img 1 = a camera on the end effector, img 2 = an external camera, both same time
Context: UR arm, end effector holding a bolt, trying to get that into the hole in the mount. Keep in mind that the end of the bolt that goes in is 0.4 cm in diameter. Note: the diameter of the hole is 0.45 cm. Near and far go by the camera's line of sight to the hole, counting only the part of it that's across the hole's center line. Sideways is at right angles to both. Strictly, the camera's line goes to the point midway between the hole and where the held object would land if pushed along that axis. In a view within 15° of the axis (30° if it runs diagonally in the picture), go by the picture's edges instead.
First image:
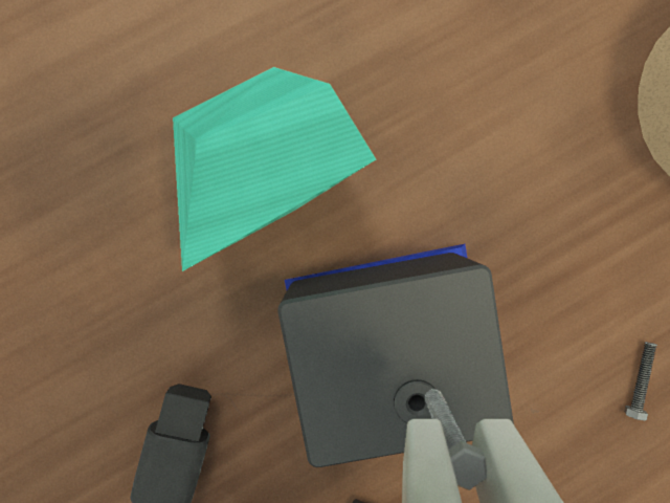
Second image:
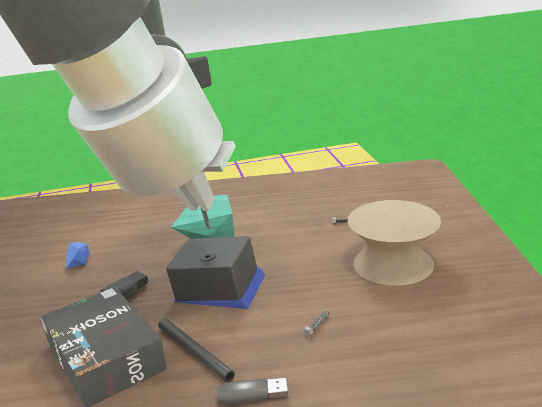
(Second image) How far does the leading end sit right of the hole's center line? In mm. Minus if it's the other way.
6.2
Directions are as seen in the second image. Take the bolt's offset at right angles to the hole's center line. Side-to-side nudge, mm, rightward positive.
-6.2 mm
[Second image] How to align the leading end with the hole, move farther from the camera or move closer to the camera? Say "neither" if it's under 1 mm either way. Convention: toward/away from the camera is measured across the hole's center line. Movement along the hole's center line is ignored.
Closer
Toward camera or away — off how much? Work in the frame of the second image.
8.1 mm away from the camera.
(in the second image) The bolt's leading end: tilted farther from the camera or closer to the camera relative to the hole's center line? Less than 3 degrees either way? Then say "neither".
neither
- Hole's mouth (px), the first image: (417, 404)
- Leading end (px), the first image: (433, 397)
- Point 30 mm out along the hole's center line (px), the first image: (445, 472)
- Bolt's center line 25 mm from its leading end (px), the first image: (463, 462)
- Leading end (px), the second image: (208, 228)
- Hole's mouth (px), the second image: (207, 255)
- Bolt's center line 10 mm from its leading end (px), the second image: (205, 216)
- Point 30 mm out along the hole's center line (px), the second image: (198, 221)
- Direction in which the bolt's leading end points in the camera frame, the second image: [0.21, 0.90, 0.38]
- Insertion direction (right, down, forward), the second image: [0.19, 0.90, 0.39]
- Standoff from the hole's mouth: 18.7 mm
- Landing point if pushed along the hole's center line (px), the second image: (214, 249)
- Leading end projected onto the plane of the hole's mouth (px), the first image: (417, 366)
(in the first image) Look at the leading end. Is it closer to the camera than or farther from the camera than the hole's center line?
Closer
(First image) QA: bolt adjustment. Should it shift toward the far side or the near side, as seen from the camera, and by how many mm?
Far side, 9.3 mm
